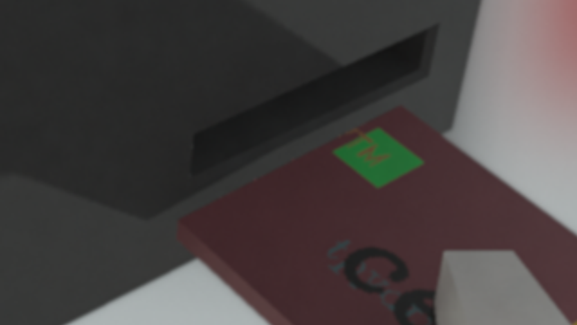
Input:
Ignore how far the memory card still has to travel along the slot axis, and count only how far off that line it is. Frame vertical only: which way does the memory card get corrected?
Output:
Toward the top
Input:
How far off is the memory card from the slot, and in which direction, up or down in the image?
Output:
5.6 mm down
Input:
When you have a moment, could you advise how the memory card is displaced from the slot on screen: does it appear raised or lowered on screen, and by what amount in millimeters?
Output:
Lowered, 5.6 mm
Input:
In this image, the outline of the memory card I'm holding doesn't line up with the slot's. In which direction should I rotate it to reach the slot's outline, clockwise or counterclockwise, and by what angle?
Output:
Clockwise, 3°.
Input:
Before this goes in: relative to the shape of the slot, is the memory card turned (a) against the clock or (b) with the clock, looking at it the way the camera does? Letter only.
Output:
a
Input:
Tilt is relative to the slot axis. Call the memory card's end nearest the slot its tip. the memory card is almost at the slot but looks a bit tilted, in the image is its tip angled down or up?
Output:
its tip is angled up.
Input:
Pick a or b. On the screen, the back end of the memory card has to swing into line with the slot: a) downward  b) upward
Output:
b
